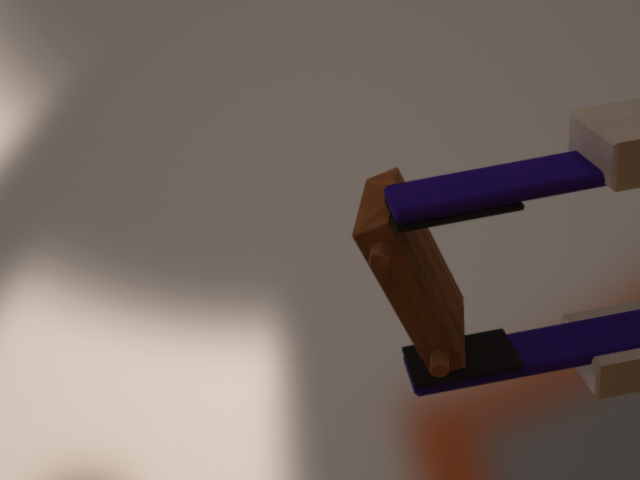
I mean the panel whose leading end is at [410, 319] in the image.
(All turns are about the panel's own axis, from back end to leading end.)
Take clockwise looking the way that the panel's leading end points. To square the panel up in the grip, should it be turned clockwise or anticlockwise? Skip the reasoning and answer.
anticlockwise

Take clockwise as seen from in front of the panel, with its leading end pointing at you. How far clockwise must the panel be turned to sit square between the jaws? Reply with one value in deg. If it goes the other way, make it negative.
20

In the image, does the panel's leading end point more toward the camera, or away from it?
toward

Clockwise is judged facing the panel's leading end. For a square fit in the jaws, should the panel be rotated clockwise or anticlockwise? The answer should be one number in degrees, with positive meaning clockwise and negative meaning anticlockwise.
20
